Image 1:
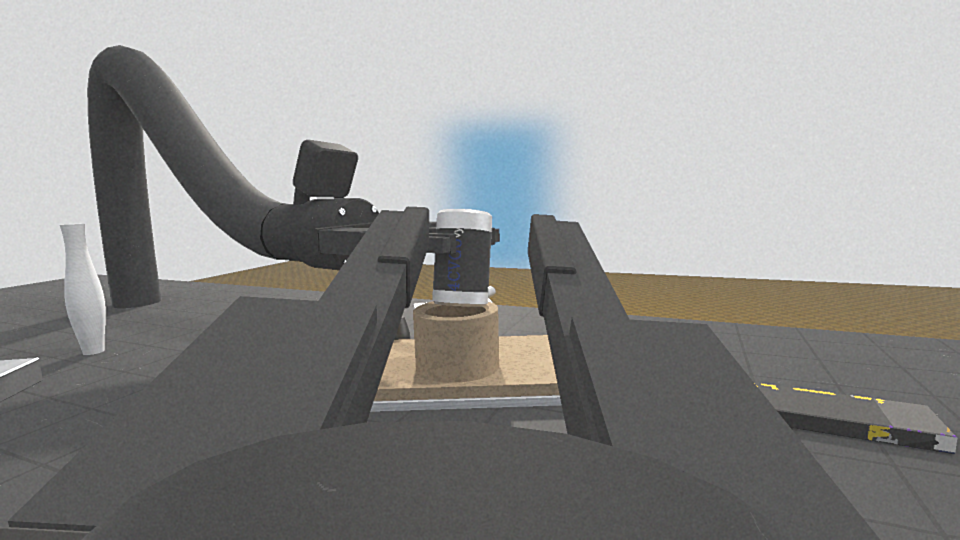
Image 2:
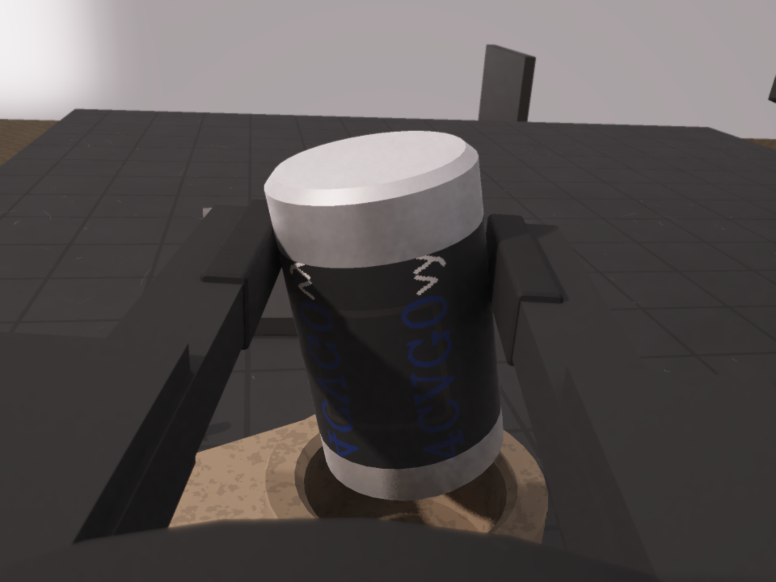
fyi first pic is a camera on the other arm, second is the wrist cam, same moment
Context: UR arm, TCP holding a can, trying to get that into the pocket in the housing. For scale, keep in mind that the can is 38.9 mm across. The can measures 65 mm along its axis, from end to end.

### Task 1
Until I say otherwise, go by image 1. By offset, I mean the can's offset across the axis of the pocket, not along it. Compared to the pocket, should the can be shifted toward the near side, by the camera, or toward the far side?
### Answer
Toward the far side, 4.4 mm.

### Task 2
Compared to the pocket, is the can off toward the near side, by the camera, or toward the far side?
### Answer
Toward the near side, 4.4 mm.

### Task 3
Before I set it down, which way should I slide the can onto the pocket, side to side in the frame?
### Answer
Left

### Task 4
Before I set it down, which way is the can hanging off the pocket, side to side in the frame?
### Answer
Right

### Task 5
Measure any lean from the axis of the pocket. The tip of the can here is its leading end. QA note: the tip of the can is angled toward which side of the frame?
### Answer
Left

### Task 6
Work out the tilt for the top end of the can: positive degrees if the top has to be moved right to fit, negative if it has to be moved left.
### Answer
-5°

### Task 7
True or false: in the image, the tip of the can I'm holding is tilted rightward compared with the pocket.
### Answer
False

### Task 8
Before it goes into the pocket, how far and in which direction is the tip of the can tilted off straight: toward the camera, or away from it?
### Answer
11° toward the camera
